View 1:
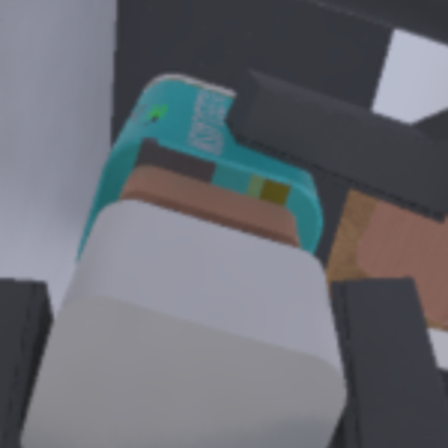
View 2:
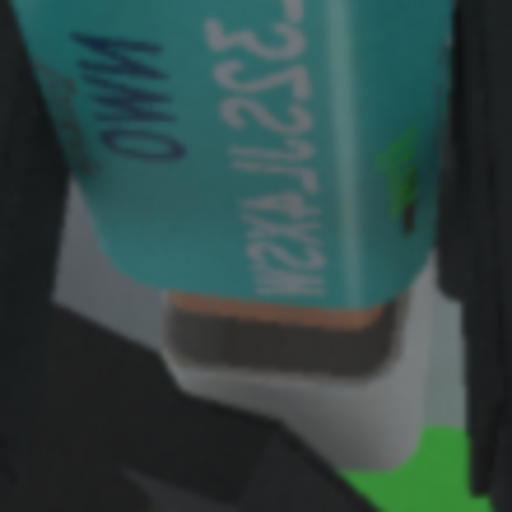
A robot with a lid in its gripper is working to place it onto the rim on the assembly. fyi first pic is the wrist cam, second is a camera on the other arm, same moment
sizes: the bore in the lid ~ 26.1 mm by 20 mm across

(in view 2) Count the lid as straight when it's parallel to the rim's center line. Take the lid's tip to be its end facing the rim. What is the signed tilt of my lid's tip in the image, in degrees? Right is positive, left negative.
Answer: -3°

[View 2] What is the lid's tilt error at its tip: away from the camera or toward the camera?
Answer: The tip is off by 2° away from the camera.

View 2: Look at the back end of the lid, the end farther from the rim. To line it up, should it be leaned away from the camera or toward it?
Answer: Away
